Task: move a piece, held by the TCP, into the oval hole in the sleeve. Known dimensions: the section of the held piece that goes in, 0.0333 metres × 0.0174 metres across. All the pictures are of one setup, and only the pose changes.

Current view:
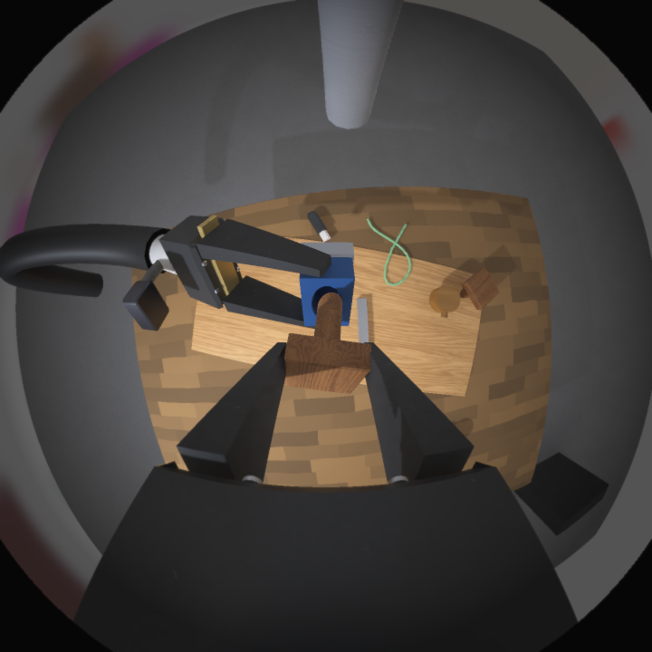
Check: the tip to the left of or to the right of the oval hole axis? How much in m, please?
0.0021 m right
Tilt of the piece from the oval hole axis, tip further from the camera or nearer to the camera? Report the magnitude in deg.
4° nearer
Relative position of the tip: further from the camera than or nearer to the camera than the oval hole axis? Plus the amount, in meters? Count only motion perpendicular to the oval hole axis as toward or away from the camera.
0.0006 m nearer

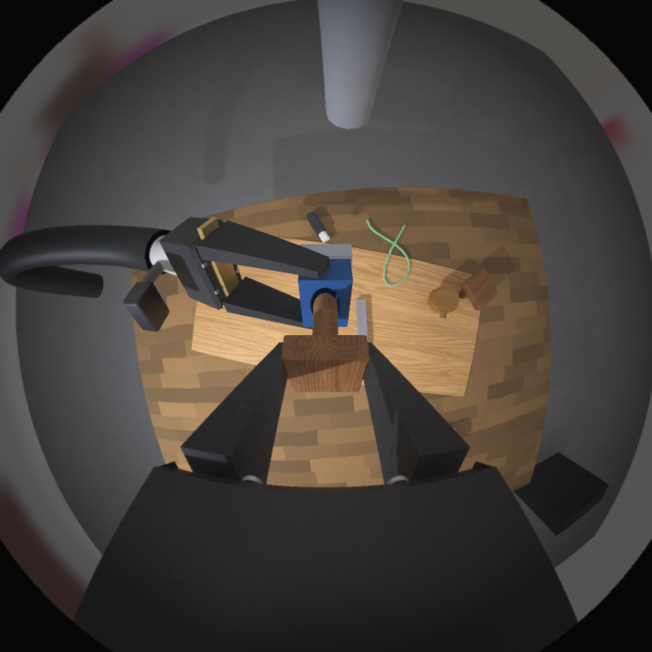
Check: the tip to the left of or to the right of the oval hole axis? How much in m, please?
0.0000 m
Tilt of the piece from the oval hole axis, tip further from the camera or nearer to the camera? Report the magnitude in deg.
0°
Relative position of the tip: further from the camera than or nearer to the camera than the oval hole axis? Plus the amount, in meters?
0.0000 m

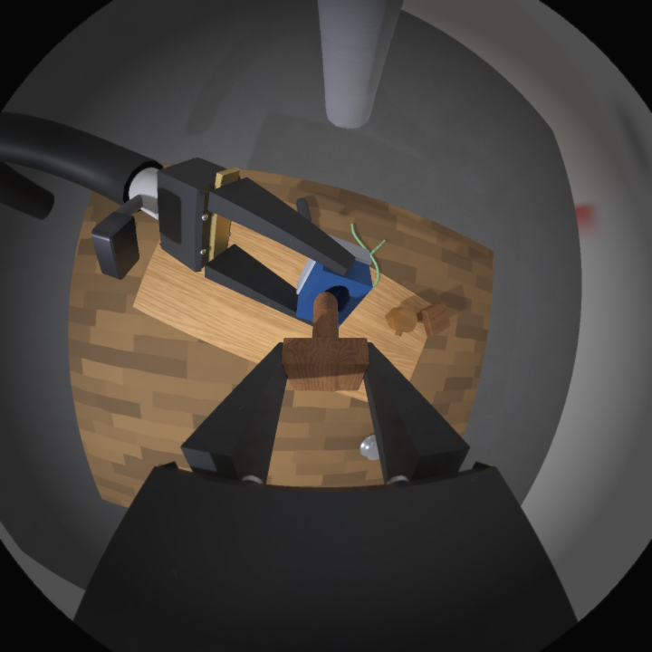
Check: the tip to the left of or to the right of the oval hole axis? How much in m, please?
0.0045 m left
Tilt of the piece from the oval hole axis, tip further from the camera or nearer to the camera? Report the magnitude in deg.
2° nearer
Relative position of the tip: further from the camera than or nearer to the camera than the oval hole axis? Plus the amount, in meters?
0.0033 m further

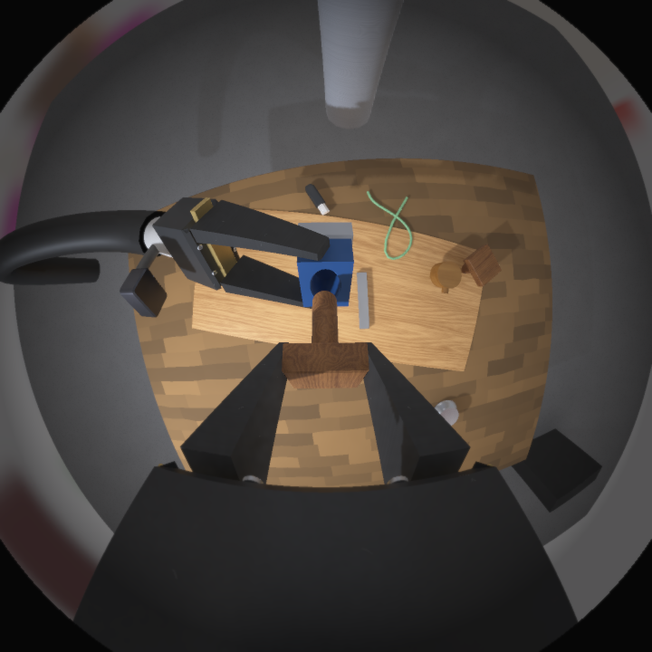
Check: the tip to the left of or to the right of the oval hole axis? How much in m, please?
0.0009 m left
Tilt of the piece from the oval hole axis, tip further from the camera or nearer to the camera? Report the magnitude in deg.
3° nearer
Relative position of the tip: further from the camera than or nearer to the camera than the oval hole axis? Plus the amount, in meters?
0.0041 m further

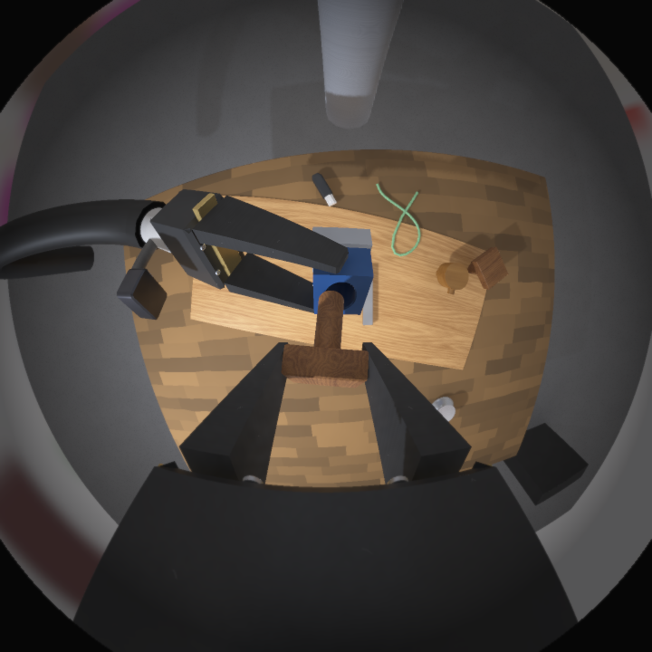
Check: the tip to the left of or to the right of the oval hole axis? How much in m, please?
0.0061 m left
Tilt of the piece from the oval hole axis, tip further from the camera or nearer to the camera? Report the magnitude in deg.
5° nearer
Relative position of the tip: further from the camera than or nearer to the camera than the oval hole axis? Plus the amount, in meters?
0.0024 m further

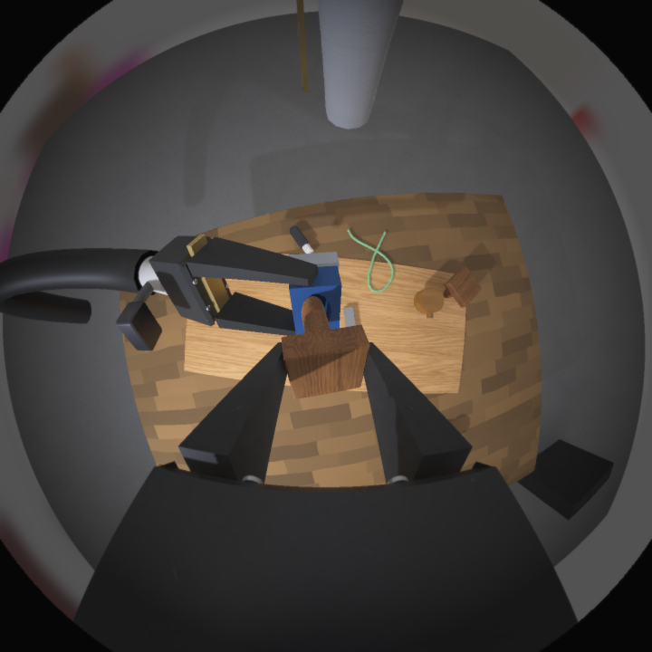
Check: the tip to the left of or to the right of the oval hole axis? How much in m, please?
0.0028 m left
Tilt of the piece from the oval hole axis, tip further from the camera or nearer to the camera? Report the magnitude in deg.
3° further
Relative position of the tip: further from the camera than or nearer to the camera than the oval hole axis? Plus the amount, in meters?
0.0030 m nearer

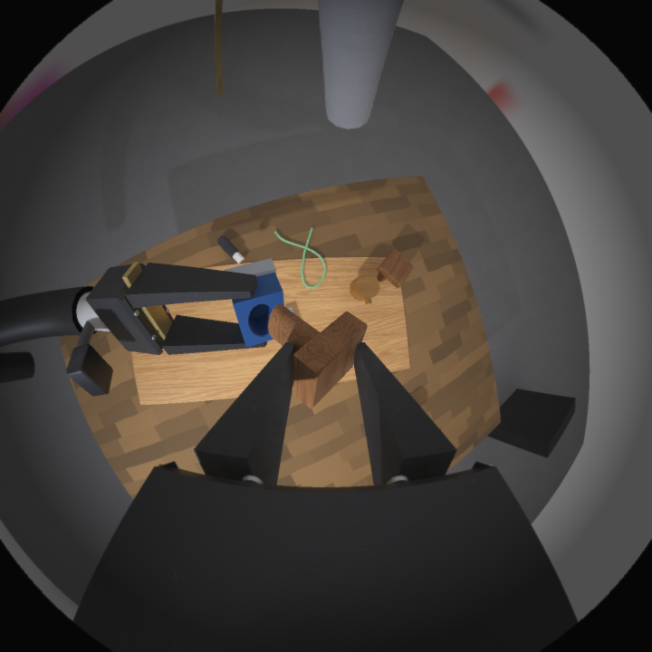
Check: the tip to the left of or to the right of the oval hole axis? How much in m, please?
0.0103 m right
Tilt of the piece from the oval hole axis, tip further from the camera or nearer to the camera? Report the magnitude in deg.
3° nearer
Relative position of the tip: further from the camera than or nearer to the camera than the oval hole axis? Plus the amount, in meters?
0.0097 m nearer

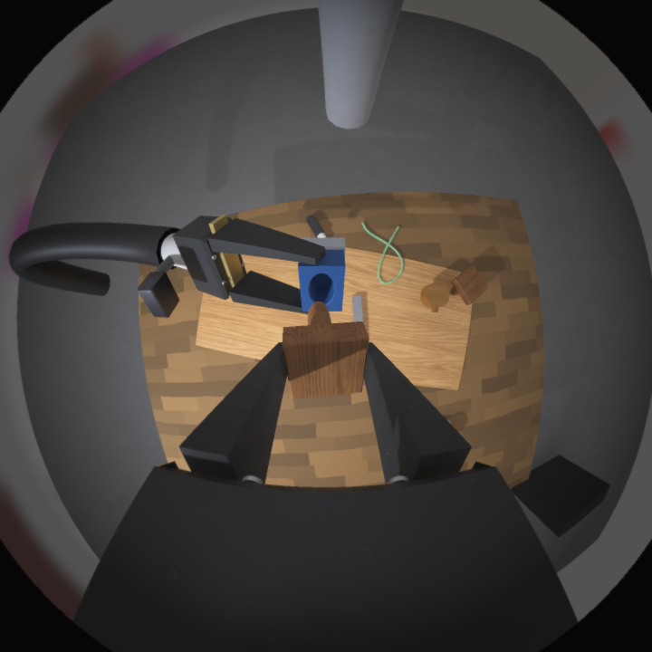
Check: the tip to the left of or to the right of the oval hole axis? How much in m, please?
0.0020 m left
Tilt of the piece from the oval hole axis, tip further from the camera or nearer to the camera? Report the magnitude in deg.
17° further
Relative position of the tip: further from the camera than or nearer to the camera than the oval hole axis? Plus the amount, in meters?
0.0032 m further
